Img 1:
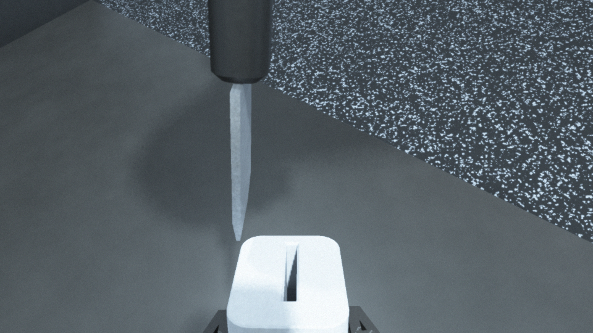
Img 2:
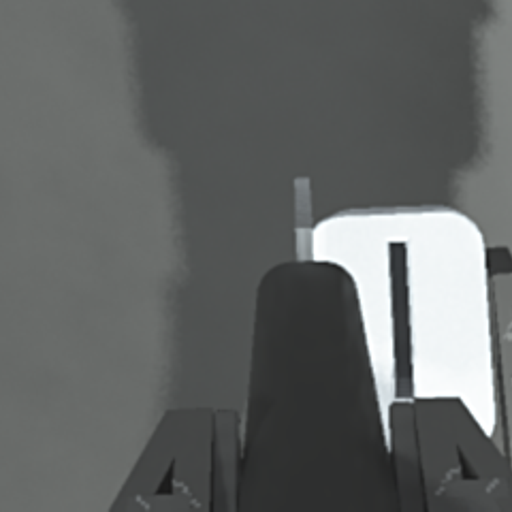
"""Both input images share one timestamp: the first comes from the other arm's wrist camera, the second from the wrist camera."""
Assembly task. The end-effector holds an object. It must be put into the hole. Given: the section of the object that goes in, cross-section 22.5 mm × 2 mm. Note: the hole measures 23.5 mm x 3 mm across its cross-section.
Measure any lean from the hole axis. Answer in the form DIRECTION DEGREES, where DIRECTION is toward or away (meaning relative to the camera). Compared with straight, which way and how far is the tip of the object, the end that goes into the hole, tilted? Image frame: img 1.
away 11

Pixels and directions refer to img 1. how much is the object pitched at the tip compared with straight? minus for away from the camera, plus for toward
-11°

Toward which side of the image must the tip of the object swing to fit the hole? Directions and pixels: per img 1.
Right

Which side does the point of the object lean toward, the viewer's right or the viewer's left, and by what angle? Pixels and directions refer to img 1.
The viewer's left, 3°

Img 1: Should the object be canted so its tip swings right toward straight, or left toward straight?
Right

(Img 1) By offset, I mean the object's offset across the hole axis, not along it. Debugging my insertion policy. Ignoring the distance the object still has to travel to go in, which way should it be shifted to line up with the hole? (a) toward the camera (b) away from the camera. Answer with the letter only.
a

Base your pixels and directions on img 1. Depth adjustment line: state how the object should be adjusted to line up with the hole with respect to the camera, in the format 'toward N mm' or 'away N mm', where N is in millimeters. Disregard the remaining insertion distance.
toward 13.4 mm

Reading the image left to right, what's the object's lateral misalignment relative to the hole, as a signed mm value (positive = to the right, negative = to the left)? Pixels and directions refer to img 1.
-12.4 mm

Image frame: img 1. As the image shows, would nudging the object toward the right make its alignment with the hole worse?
No

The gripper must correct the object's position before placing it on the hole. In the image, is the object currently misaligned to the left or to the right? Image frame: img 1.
To the left
